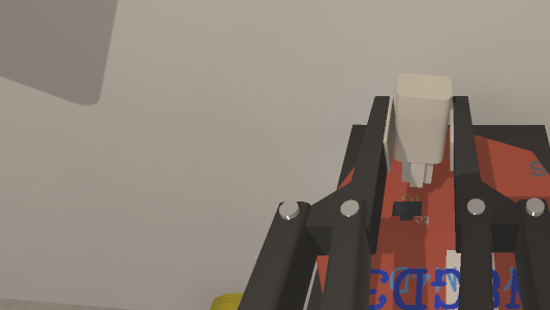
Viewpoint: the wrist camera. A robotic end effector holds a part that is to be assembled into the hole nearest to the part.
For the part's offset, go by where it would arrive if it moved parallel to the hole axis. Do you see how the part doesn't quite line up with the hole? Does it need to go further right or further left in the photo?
It needs to go further left.
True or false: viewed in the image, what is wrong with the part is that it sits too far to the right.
True
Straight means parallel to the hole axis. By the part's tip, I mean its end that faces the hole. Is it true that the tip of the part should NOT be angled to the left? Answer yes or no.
yes
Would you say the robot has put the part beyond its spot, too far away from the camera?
Yes
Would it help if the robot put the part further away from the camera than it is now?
No
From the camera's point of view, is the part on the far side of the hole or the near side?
The far side
